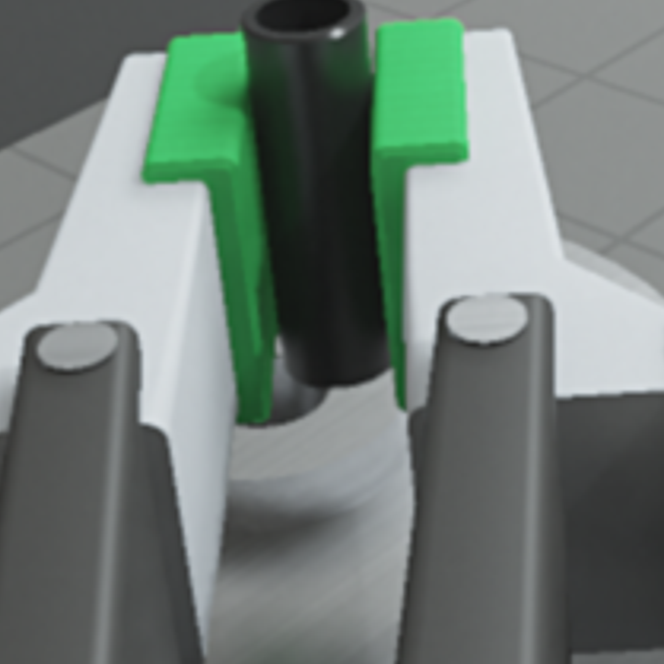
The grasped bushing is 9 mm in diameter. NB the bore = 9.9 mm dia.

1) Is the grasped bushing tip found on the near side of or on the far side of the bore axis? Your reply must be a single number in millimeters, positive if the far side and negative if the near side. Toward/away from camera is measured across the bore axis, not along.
-12
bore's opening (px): x=268, y=390
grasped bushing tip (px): x=340, y=355
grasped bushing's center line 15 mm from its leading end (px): x=321, y=185
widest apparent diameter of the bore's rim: 118 px
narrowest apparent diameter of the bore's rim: 68 px
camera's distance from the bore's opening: 18.0 cm
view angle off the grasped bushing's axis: 56°
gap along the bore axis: 11 mm
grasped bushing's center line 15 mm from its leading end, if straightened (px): x=321, y=185
